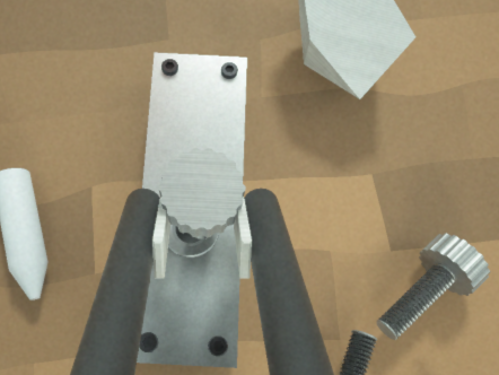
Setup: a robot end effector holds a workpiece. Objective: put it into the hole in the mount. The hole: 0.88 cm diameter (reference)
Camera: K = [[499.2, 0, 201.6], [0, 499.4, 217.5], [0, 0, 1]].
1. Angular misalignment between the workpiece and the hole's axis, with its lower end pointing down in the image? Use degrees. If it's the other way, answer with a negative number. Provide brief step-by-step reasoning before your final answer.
Lower end at (202, 226)
30 mm back along its center line: (201, 194)
If it were straight, that would be at (204, 193)
The difference has a component of 1.0 px down in the image
At about 4.12 px/mm, that's 1.0 / 4.12 = 0.2 mm
Its tail end leans asin(0.2 / 30) = 0° that way
Final answer: 0

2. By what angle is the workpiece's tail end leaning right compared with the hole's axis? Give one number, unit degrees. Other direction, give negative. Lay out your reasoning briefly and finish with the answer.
Lower end at (202, 226)
30 mm back along its center line: (201, 194)
If it were straight, that would be at (204, 193)
The difference has a component of 2.3 px left
At about 4.34 px/mm, that's 2.3 / 4.34 = 0.5 mm
Its tail end leans asin(0.5 / 30) = 1° that way, so its lower end points right
Final answer: -1

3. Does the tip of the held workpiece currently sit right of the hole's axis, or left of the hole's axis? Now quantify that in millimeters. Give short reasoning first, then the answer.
Lower end at (202, 226), hole at (190, 227)
Gap along the axis ≈ 1.8 mm
Pushed straight in, it lands at (201, 228)
Its miss has a component of 11.6 px right
Scale that way ≈ 3.43 px/mm
Offset = 11.6 / 3.43 = 3.4 mm
Final answer: Right, 3.4 mm

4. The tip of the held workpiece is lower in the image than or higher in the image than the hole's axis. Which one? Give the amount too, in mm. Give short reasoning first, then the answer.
Lower end at (202, 226), hole at (190, 227)
Gap along the axis ≈ 1.8 mm
Pushed straight in, it lands at (201, 228)
Its miss has a component of 0.0 px down in the image
Scale that way ≈ 3.32 px/mm
Offset = 0.0 / 3.32 = 0.0 mm
Final answer: 0.0 mm
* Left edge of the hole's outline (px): (175, 227)
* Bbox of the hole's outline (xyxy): [175, 213, 205, 242]
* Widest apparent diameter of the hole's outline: 30 px
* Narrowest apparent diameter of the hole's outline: 29 px
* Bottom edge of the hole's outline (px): (190, 242)
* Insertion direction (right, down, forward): [-0.02, 0.27, 0.96]
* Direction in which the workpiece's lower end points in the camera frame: [0.00, 0.26, 0.96]
